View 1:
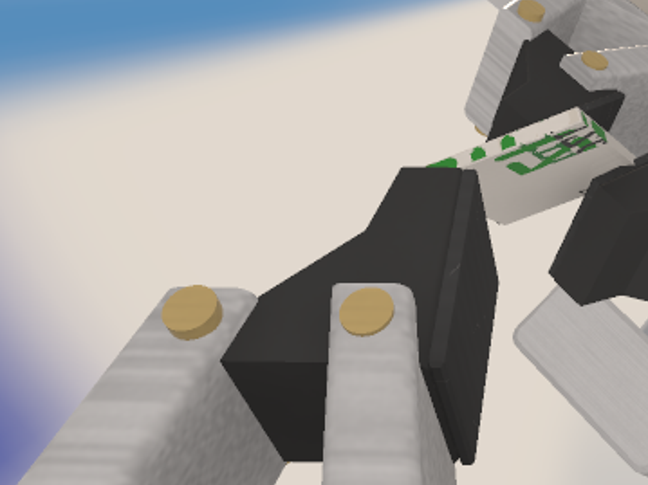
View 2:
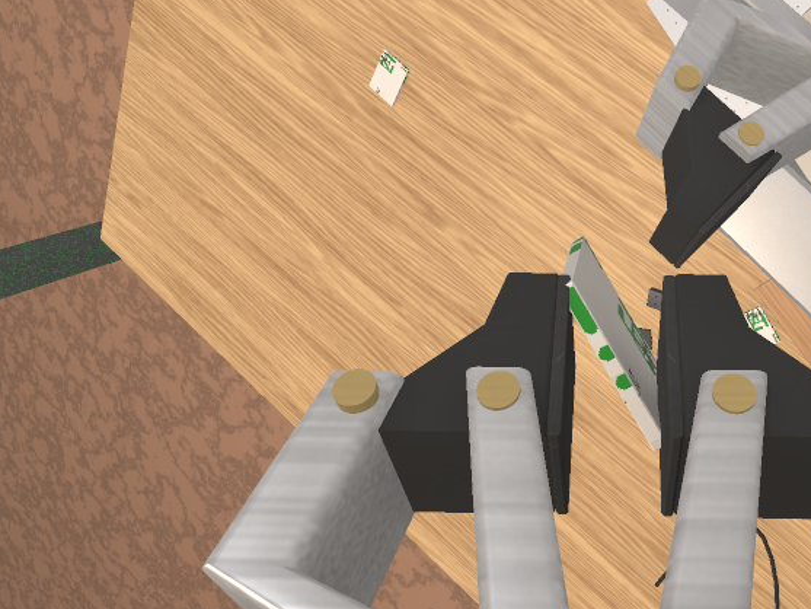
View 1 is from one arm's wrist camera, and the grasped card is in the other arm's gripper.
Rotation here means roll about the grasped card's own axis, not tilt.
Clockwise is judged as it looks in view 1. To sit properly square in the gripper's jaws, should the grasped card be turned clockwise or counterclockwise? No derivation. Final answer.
Counterclockwise

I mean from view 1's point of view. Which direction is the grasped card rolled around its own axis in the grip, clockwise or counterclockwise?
Clockwise

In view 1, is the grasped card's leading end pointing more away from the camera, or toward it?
Toward

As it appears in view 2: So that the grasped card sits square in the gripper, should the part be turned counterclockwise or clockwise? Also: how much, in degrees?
30° clockwise
